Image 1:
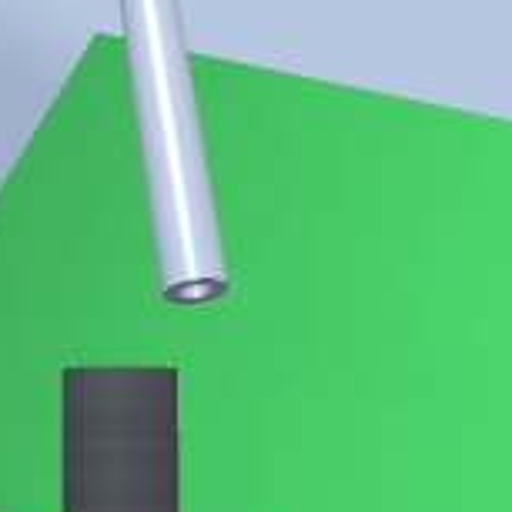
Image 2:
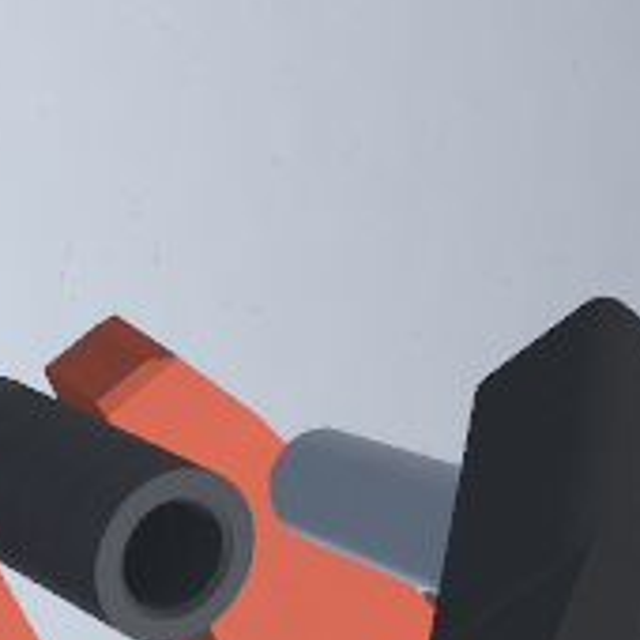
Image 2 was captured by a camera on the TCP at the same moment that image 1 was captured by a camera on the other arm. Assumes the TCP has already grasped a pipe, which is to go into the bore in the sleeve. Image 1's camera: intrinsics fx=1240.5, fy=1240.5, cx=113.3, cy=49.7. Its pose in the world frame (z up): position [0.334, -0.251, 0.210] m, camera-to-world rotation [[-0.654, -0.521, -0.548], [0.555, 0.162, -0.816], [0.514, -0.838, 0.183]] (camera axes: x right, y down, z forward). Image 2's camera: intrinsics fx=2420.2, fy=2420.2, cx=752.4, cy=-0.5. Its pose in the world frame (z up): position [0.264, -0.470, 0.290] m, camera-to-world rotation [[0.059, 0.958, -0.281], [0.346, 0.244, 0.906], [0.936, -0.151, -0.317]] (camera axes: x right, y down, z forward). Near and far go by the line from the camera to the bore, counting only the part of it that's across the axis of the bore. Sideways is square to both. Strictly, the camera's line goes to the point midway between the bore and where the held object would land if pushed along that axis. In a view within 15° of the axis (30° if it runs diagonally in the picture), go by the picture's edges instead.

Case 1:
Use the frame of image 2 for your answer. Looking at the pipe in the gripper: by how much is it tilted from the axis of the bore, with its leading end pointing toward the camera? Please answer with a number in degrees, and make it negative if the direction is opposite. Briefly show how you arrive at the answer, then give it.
Leading end at (321, 483)
10 mm back along its center line: (380, 504)
If it were straight, that would be at (419, 526)
The difference has a component of 39.9 px toward the camera
At about 13.84 px/mm, that's 39.9 / 13.84 = 2.9 mm
Its rear end leans asin(2.9 / 10) = 17° that way, so its leading end points away from the camera
Final answer: -17
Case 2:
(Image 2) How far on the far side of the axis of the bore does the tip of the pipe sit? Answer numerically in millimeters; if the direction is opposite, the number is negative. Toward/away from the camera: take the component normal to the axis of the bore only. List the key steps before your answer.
Image 2: leading end at (321, 483), bore at (177, 556)
Image 1: leading end at (195, 291), bore at (119, 369)
Let g be the gap along the axis, d the offset away from image 2's camera, and s the offset downward in image 2
s ≈ -7.4 mm
In image 2 it looks 5.4 mm out along the axis: 0.57 g + 0.82 d + 0.03 s = 5.4
In image 1 it looks 7.3 mm out along the axis: 1.0 g + 0.04 d + 0.02 s = 7.3
Solving: g = 7.4 mm, d = 1.7 mm
Final answer: +1.7
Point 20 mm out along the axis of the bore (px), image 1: (119, 161)
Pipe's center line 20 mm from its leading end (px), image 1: (166, 114)
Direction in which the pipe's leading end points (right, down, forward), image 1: [0.12, 0.84, -0.53]
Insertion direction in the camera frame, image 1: [0.00, 0.96, -0.29]
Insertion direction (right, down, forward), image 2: [-0.68, -0.10, 0.72]
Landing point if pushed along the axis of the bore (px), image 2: (255, 454)
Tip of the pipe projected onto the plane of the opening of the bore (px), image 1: (197, 369)
